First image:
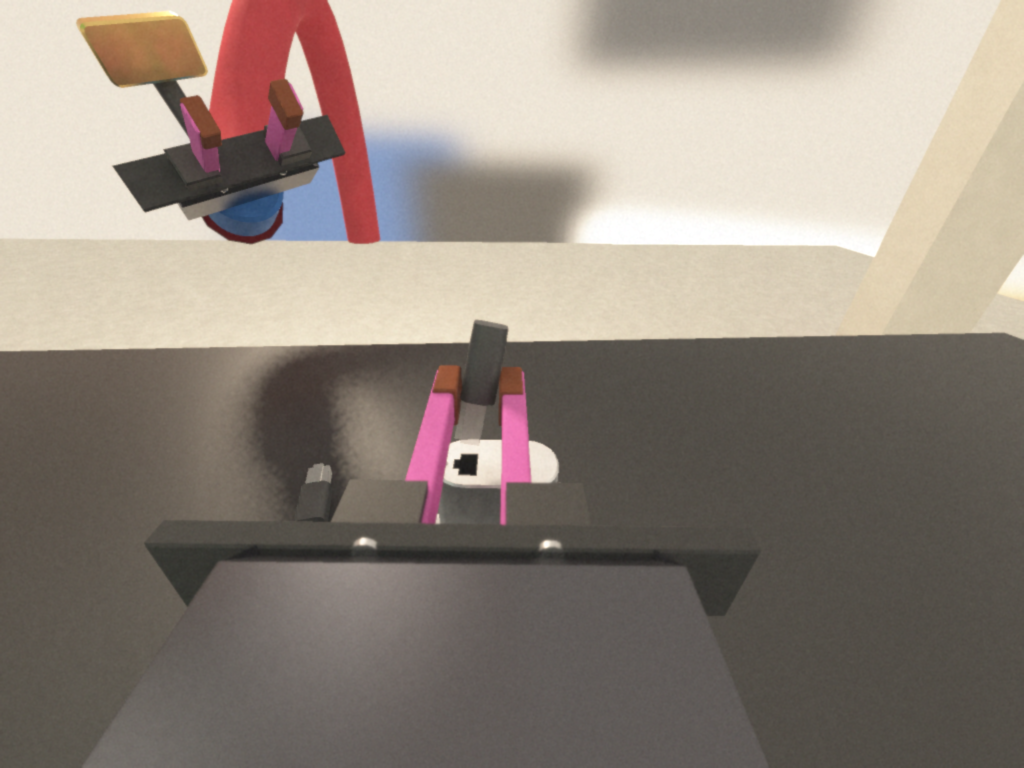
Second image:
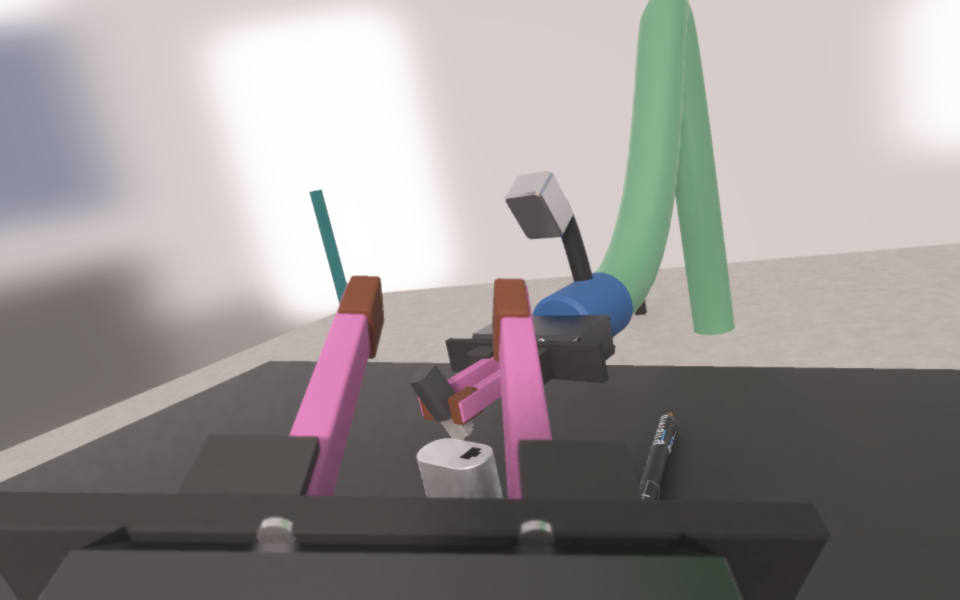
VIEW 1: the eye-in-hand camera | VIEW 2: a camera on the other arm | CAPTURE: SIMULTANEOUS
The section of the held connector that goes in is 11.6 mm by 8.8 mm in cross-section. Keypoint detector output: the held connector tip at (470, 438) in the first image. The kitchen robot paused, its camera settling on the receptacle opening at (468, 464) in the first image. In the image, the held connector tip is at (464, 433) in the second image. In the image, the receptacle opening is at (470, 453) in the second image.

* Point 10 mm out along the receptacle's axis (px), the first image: (467, 443)
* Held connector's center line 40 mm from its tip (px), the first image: (490, 327)
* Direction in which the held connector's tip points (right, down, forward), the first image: [-0.19, 0.95, 0.23]
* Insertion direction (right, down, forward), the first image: [-0.03, 0.85, 0.52]
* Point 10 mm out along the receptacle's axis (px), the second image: (466, 436)
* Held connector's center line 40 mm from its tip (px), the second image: (423, 374)
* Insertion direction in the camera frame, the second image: [0.21, 0.96, 0.21]
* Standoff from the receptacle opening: 1.18 cm
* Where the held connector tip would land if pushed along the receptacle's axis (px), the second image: (468, 453)
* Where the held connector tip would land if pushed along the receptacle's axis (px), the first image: (471, 463)
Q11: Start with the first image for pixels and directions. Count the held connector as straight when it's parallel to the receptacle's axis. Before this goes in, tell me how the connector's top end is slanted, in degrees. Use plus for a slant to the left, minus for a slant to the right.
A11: -11°
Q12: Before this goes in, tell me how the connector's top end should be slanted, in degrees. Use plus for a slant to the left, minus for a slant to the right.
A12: +11°
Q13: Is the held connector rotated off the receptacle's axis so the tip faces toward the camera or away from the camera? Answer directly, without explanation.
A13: Toward
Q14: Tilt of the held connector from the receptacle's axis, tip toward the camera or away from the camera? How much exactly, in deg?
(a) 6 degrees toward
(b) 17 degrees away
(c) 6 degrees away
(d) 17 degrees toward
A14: d
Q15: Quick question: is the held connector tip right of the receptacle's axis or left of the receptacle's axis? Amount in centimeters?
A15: Right, 0.10 cm
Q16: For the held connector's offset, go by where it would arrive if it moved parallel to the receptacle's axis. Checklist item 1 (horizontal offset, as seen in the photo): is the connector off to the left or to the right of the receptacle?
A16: Right
